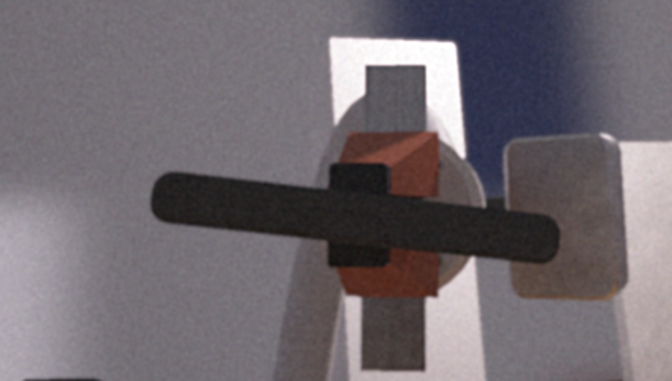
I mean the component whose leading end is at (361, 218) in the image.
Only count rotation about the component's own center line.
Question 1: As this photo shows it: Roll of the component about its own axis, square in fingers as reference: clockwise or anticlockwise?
Clockwise
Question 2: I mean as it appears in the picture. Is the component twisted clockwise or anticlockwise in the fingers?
Clockwise
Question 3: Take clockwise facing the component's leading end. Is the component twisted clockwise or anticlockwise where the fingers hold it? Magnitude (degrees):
Clockwise, 7 degrees
